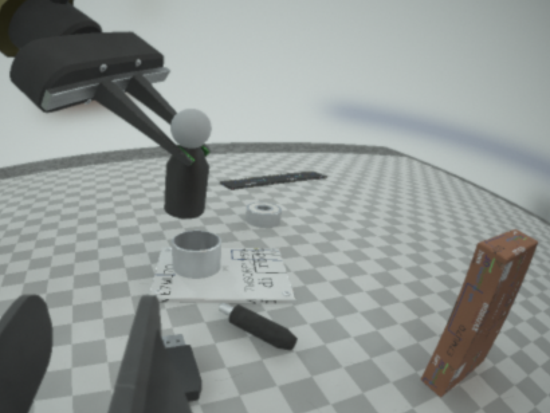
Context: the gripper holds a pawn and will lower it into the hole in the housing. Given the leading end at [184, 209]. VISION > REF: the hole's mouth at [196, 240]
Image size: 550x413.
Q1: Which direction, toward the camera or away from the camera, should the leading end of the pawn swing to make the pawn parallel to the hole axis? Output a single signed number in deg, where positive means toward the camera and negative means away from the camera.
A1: 9

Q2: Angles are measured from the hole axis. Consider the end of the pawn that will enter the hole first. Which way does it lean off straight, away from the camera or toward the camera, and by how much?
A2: Away from the camera, 9°

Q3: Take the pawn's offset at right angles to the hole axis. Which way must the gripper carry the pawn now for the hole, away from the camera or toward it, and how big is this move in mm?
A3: Toward the camera, 3 mm.

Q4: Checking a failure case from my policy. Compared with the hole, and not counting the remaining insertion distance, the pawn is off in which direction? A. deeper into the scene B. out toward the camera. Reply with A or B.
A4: A

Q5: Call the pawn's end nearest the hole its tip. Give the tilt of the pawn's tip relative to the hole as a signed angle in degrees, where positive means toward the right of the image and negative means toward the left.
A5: -5°

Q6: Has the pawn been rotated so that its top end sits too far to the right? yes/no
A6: yes

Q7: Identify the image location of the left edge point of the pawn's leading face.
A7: [164, 208]

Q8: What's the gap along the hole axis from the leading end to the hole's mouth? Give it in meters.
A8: 0.021 m

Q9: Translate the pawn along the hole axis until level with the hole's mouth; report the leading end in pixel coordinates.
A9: [184, 238]

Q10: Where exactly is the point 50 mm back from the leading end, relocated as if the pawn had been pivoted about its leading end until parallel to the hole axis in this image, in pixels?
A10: [183, 134]
